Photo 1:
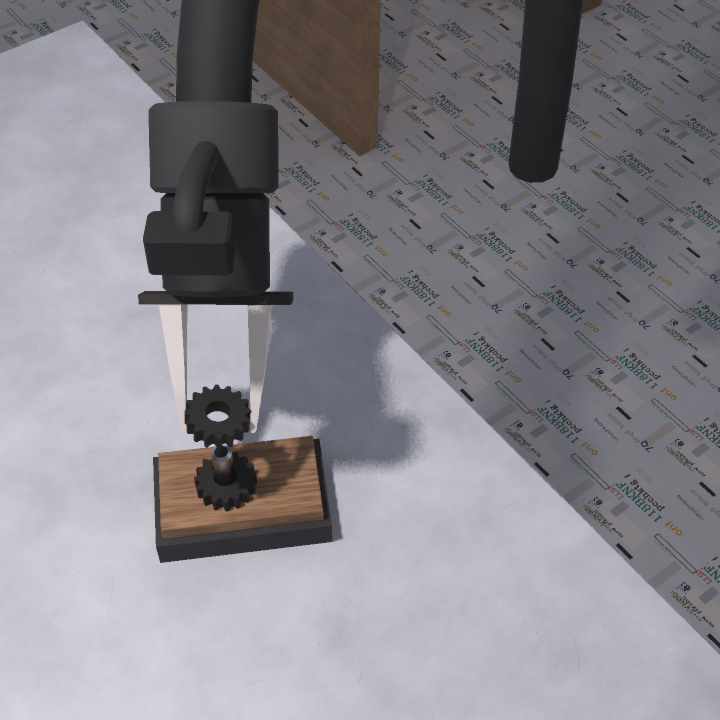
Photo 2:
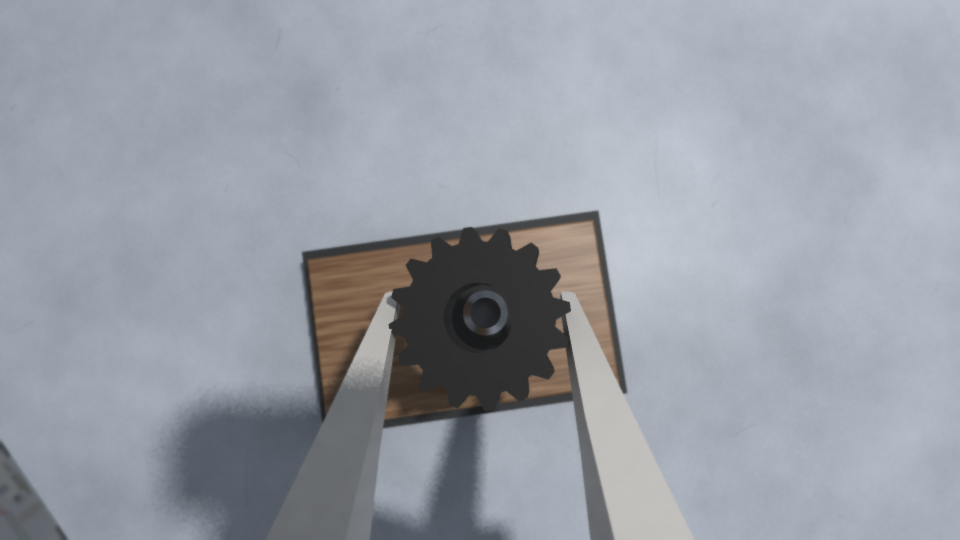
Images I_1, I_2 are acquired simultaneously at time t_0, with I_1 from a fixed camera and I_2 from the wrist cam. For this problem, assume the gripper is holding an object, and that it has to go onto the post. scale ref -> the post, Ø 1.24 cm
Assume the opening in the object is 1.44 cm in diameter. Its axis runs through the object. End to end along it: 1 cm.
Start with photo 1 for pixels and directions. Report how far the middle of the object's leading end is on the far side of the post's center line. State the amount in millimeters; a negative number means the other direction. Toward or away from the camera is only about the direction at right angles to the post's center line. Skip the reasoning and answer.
0.9
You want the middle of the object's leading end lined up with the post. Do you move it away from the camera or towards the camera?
towards
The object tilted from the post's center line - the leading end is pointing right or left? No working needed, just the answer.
left
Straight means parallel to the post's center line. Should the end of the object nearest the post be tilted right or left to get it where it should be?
right
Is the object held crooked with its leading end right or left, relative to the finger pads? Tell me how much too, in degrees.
6.8° left
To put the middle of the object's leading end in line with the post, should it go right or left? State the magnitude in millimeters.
0.8 mm left
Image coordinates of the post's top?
(221, 451)
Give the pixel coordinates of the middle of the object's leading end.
(217, 421)
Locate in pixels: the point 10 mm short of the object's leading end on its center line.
(217, 411)
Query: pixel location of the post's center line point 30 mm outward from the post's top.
(216, 422)
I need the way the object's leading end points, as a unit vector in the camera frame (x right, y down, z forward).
[-0.12, 0.62, 0.78]
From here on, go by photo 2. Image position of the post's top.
(485, 312)
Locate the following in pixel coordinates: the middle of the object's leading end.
(483, 317)
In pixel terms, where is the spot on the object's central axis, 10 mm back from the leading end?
(478, 317)
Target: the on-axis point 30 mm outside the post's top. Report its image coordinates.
(486, 312)
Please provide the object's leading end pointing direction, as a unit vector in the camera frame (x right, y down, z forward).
[0.12, 0.07, 0.99]
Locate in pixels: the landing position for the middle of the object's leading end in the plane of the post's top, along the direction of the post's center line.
(483, 316)
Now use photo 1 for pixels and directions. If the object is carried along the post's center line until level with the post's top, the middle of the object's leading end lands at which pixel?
(222, 450)
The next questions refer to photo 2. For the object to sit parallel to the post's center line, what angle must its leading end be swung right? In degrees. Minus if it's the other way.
-6.8
